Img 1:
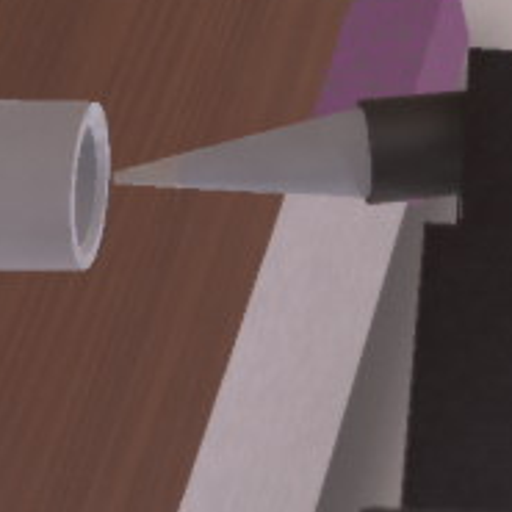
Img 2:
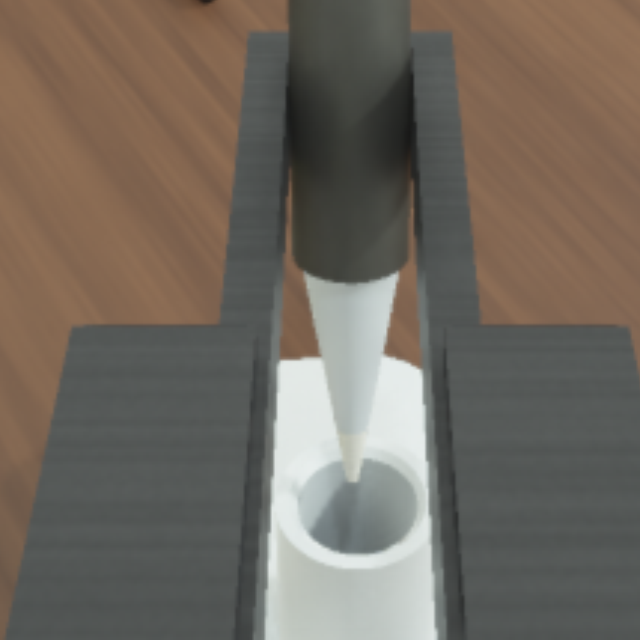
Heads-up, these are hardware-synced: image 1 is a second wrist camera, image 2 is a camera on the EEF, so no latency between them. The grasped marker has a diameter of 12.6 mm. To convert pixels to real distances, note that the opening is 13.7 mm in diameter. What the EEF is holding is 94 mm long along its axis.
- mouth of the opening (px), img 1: (91, 184)
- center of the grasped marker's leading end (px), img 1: (114, 177)
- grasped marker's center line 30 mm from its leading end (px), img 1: (375, 150)
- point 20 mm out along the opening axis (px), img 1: (270, 187)
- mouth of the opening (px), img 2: (357, 498)
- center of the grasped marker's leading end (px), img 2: (352, 479)
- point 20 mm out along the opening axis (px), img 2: (357, 365)
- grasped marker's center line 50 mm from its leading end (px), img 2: (349, 66)
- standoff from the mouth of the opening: 2.5 mm
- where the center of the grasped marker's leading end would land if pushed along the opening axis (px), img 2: (352, 494)
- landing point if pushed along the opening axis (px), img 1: (91, 177)
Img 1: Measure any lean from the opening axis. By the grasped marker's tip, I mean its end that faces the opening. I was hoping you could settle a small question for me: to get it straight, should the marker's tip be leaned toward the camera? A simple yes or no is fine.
No
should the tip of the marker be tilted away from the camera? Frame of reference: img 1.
yes
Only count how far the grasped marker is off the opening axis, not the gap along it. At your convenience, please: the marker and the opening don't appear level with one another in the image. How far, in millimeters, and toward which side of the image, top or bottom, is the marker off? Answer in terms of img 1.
Toward the top, 0.8 mm
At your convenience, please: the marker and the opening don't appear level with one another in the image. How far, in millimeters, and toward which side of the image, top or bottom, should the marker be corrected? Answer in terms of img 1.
Toward the bottom, 0.8 mm
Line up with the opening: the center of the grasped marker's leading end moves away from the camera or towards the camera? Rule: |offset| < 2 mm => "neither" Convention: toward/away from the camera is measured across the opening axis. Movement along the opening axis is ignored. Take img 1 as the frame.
neither
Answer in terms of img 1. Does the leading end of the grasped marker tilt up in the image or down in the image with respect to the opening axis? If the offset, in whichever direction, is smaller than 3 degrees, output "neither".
down
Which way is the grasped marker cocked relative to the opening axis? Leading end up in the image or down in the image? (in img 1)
down
